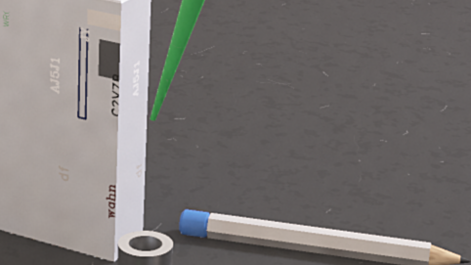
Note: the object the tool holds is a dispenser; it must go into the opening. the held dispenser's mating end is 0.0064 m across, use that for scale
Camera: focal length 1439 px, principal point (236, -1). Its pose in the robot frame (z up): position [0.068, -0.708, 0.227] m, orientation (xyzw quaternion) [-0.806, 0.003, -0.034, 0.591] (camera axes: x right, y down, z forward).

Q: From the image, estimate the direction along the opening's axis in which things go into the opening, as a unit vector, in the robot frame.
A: [0.00, 0.00, -1.00]
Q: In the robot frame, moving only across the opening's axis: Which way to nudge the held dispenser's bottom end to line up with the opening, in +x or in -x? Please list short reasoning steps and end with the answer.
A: Move right ≈ -0.6 mm, along [1.00, 0.00, 0.00]
Move away from the camera ≈ -5.2 mm, along [0.00, 1.00, 0.00]
x: -0.6 × 1.0 + -5.2 × 0.0 = -0.6 mm
Answer: -x
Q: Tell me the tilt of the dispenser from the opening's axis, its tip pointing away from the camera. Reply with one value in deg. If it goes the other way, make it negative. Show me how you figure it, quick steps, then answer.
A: If it were straight, the dispenser would be seen about 68° from end-on
It's seen about 58° from end-on
Its upper end leans 68 - 58 = 10° toward the camera, so its tip points away from the camera
Answer: 10
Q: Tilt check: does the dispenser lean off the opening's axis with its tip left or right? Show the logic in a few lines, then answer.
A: Tip at (152, 119)
20 mm back along its center line: (178, 45)
If it were straight, that would be at (155, 34)
The difference has a component of 22.4 px right
At about 4.56 px/mm, that's 22.4 / 4.56 = 4.9 mm
Its upper end leans asin(4.9 / 20) = 14° that way, so its tip points left
Answer: left
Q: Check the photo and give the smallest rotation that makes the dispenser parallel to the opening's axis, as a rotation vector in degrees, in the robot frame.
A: [-10, -14, 0]
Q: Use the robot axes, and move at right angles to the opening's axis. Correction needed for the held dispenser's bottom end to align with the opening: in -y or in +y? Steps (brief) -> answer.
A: Move right ≈ -0.6 mm, along [1.00, 0.00, 0.00]
Move away from the camera ≈ -5.2 mm, along [0.00, 1.00, 0.00]
y: -0.6 × 0.0 + -5.2 × 1.0 = -5.2 mm
Answer: -y
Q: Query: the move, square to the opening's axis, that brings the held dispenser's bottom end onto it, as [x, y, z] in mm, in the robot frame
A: [-0.7, -5.2, 0.0]
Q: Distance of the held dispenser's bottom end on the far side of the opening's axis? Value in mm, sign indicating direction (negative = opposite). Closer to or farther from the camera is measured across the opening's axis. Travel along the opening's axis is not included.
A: 5.2
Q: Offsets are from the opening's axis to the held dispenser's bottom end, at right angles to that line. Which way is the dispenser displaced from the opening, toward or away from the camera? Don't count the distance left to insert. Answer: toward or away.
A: away
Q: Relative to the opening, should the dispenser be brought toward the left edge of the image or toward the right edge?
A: It should be brought toward the left edge.
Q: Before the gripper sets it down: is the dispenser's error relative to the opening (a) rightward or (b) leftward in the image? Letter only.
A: a
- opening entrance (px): (145, 243)
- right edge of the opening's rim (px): (162, 243)
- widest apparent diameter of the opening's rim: 34 px
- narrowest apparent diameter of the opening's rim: 16 px
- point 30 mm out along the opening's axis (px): (149, 120)
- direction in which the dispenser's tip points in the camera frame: [-0.30, 0.85, 0.44]
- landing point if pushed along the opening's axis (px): (148, 232)
